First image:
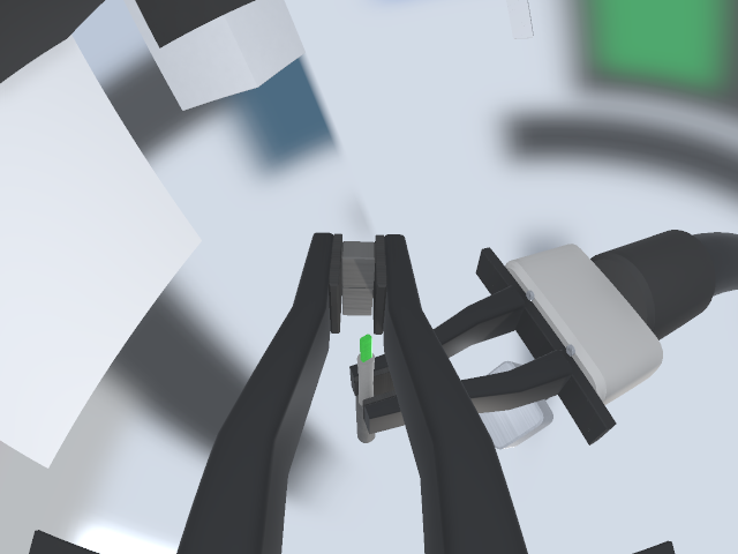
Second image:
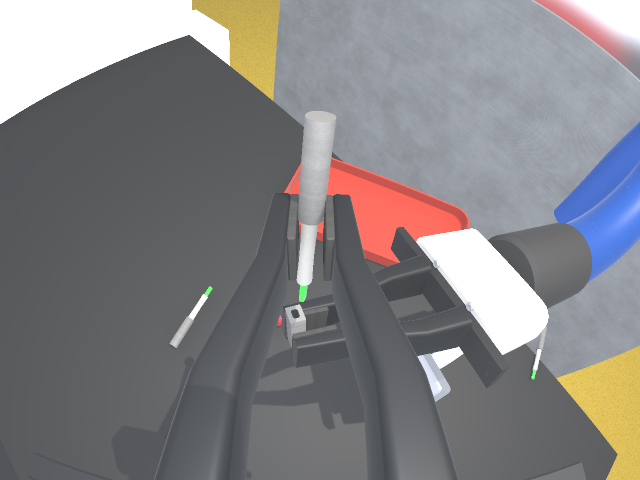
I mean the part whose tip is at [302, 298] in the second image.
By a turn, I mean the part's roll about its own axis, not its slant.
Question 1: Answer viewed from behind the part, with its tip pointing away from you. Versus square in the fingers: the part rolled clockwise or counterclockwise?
Clockwise

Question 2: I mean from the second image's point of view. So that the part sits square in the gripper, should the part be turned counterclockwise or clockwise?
Counterclockwise
